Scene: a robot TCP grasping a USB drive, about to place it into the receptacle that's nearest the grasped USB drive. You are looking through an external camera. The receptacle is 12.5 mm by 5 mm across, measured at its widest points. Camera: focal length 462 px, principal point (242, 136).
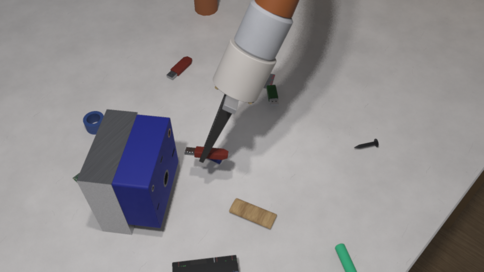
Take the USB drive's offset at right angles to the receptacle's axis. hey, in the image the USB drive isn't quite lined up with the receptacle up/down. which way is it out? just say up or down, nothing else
up
